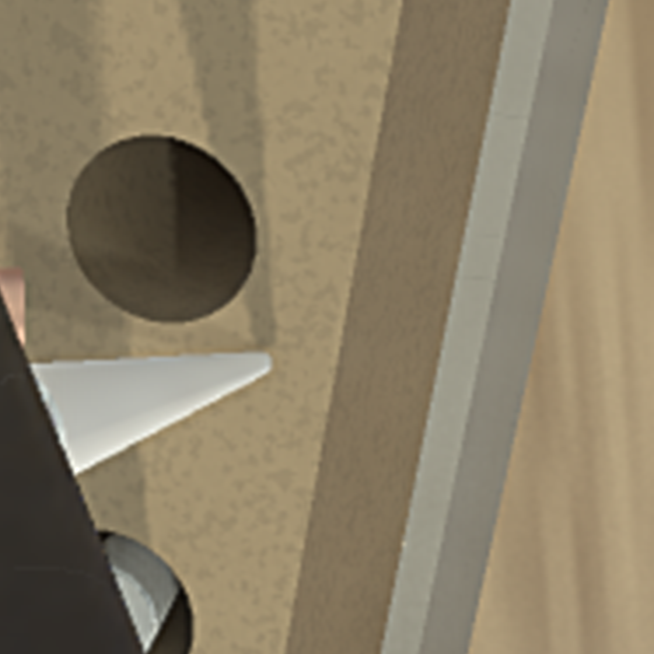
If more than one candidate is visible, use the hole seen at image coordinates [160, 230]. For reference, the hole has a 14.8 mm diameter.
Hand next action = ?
Tilt the grasped nozzle's rear end 7° right and 15° toward the bottom of the picture, pivoting on its tip. Shift the grasped nozzle 8.8 mm left and 8.5 mm toward the top of the picture. Then slide it straight in.
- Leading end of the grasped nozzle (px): (260, 363)
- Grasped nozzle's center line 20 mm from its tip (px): (146, 394)
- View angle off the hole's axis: 28°
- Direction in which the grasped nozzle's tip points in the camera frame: [0.54, -0.15, 0.83]
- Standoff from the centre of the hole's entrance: 1.4 mm
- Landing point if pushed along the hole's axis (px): (266, 356)
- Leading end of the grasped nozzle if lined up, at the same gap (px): (154, 236)
